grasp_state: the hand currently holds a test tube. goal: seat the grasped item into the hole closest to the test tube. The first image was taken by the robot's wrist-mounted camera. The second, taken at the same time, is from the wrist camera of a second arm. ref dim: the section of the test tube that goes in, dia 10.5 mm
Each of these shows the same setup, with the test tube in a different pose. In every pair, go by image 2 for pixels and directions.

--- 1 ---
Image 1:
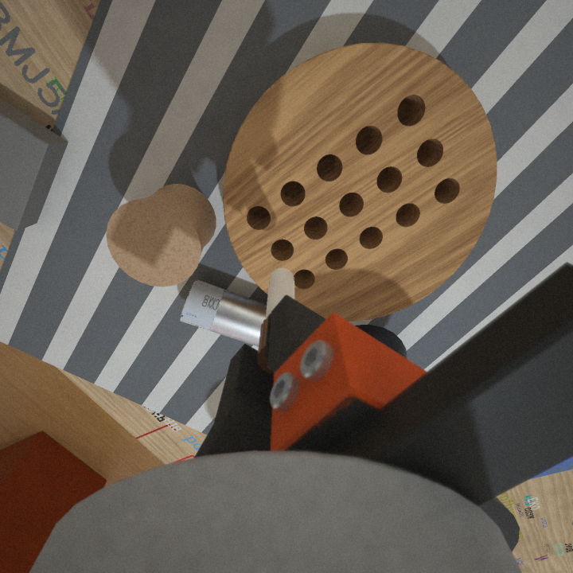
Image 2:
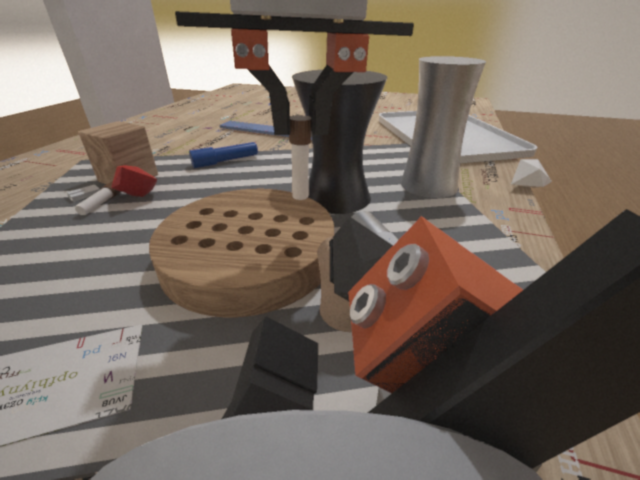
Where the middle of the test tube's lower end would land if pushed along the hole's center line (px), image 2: (302, 234)
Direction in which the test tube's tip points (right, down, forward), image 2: [-0.04, 0.84, 0.53]

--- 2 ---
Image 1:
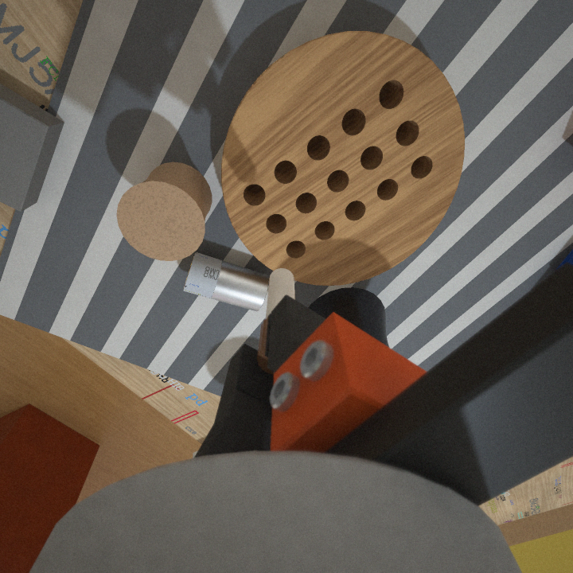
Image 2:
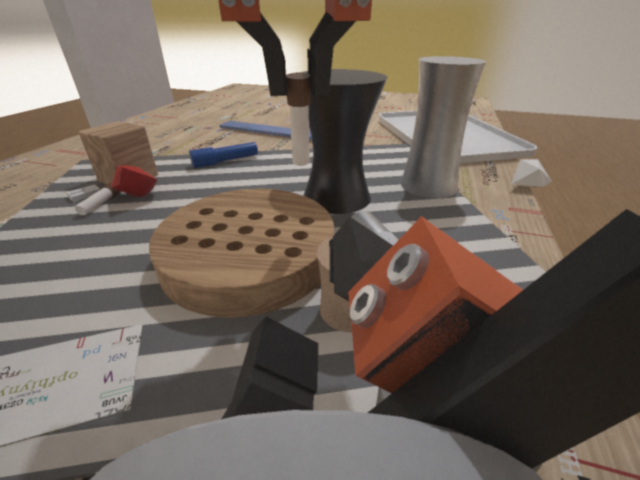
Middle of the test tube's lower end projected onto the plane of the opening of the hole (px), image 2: (304, 234)
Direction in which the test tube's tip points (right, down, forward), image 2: [-0.02, 0.77, 0.64]
